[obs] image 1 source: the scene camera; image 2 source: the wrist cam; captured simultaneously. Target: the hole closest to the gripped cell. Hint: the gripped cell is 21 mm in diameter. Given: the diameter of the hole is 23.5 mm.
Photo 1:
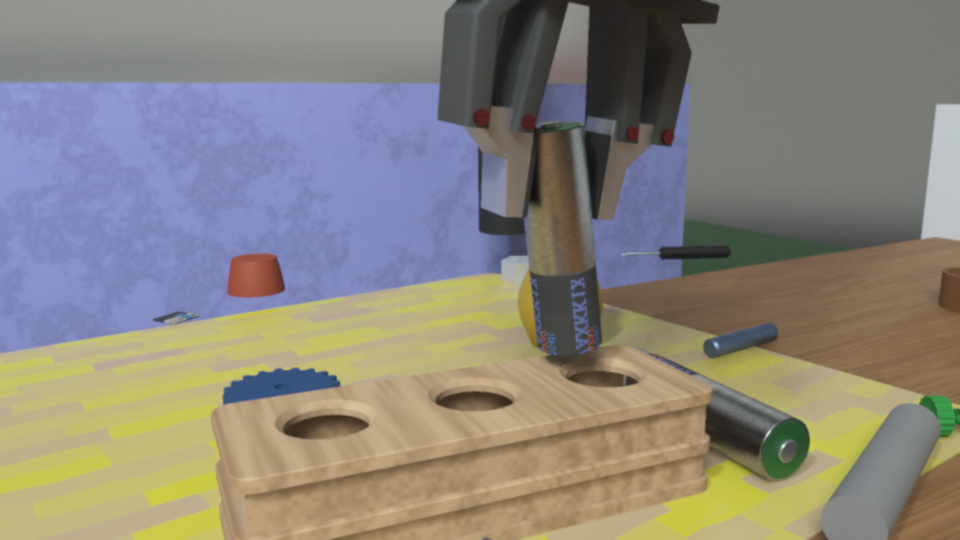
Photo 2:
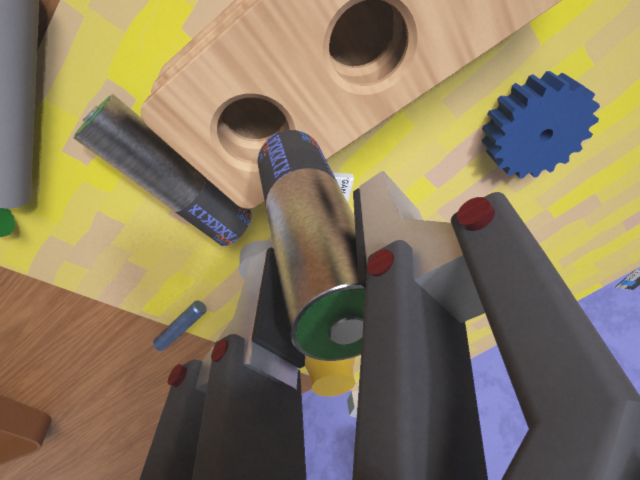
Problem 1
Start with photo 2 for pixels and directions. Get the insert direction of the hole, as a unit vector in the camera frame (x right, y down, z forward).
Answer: [-0.11, -0.67, 0.73]

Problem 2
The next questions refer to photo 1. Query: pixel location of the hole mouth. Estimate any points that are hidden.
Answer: x=602, y=371

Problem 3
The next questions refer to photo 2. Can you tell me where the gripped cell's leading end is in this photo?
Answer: x=290, y=160

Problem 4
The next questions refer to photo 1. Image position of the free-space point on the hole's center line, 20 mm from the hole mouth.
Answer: x=604, y=310

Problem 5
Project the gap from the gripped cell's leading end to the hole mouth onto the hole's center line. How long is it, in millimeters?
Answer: 6.9 mm

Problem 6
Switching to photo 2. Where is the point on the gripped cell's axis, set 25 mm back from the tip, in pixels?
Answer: x=303, y=200

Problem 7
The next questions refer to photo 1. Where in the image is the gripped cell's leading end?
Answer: x=569, y=343

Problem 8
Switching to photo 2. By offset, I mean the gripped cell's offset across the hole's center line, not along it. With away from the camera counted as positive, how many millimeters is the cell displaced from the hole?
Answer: 5.6 mm

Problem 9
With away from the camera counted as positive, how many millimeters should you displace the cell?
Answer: -5.6 mm

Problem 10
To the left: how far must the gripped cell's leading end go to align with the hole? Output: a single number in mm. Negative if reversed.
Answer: +11.3

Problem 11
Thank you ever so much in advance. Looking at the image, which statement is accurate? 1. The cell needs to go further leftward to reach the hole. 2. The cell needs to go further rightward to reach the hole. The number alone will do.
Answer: 1

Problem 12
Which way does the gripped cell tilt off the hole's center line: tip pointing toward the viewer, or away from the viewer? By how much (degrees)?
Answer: 5° away

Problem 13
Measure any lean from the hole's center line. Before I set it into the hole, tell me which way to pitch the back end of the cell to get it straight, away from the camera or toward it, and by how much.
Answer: Away from the camera by 5°

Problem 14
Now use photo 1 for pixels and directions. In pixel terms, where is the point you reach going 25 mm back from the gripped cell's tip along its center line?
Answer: x=562, y=270

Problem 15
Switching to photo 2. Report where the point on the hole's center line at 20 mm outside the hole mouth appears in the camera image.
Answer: x=253, y=168

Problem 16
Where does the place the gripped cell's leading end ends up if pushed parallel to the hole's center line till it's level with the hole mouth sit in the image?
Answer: x=288, y=150

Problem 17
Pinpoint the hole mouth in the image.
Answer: x=253, y=135

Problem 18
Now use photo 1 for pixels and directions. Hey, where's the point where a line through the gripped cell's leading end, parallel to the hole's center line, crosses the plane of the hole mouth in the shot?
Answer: x=569, y=363

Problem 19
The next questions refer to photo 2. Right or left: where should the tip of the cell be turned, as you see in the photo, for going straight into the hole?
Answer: right
